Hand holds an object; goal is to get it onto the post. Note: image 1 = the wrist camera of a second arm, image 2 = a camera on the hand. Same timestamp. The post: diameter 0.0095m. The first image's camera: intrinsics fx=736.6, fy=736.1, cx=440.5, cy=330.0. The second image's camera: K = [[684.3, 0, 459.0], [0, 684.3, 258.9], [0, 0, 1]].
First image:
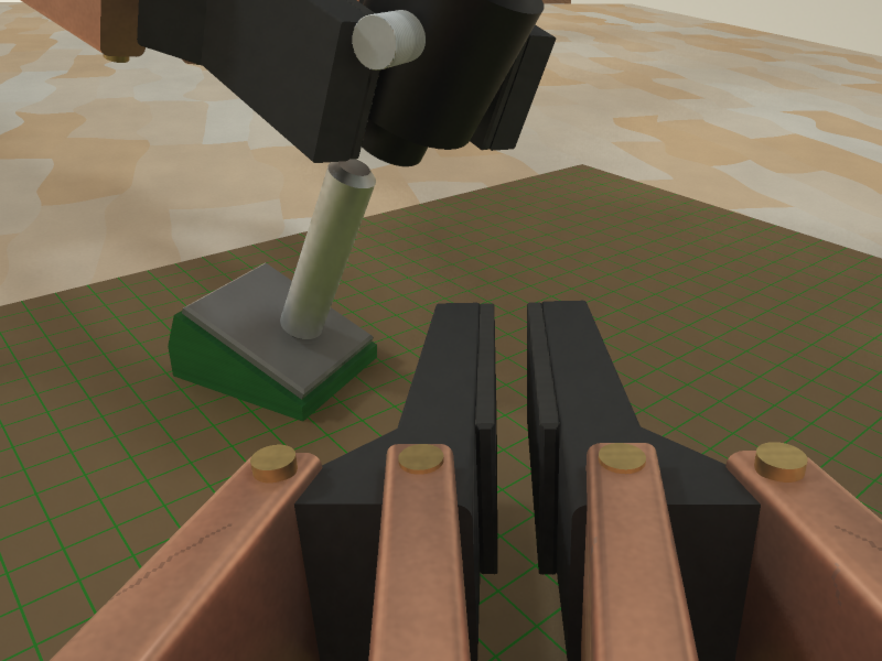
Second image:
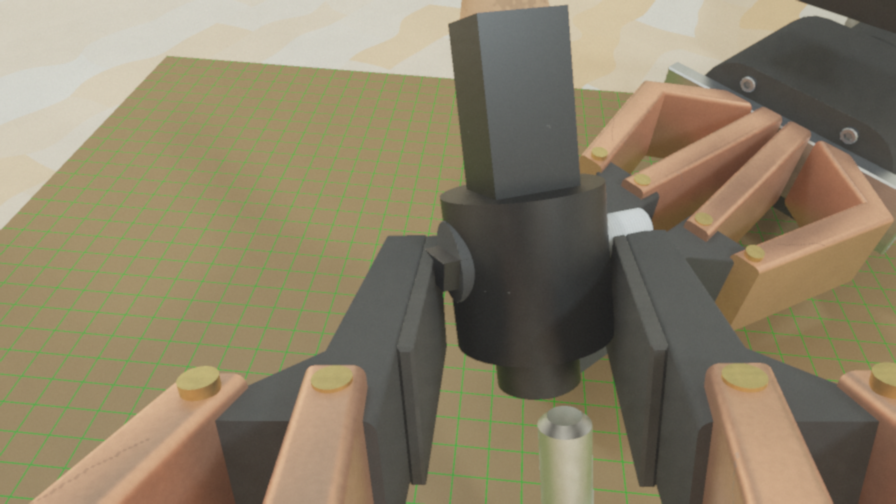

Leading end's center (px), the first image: (386, 143)
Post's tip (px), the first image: (354, 166)
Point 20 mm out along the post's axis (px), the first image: (388, 67)
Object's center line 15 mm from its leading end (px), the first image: (420, 72)
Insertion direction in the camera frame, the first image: [-0.36, 0.72, 0.59]
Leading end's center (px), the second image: (539, 381)
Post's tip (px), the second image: (564, 415)
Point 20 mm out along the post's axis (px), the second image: (561, 311)
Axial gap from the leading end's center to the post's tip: 0.61 cm
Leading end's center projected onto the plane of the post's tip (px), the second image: (540, 411)
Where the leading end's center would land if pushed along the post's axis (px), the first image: (376, 170)
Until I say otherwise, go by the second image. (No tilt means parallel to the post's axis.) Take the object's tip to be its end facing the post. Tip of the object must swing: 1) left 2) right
1
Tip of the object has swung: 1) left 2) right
2
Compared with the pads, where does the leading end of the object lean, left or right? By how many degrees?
4.4° right
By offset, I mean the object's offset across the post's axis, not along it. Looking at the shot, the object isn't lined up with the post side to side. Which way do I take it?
Right
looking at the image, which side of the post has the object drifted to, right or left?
left
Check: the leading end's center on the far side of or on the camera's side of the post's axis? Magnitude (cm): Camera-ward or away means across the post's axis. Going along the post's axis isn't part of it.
0.15 cm to the far side
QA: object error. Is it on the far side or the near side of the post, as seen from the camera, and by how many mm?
Far side, 1.5 mm
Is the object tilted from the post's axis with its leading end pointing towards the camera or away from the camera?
Towards
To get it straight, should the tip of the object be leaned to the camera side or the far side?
Lean it 5.1° to the far side.
